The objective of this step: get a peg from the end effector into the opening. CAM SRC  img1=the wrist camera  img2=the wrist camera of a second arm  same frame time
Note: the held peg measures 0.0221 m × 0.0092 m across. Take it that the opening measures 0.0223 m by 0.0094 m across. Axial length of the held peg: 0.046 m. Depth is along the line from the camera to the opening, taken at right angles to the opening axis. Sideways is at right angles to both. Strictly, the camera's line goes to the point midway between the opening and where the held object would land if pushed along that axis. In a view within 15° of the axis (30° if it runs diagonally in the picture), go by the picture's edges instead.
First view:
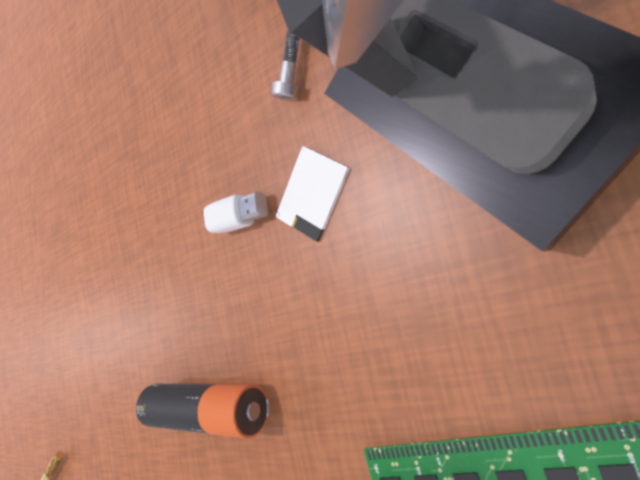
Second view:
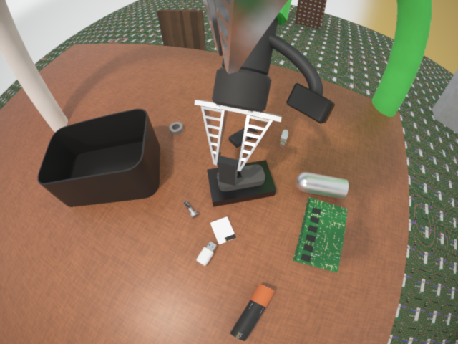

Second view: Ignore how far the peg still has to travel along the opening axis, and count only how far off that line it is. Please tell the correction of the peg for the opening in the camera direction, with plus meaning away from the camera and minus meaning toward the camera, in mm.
+10 mm
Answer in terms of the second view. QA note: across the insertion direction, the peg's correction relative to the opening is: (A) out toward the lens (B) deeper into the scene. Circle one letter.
B
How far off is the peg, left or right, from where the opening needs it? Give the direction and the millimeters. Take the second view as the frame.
7 mm left
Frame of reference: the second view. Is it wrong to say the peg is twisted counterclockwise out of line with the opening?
Yes
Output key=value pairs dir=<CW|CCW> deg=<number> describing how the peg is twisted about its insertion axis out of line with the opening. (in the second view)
dir=CW deg=28
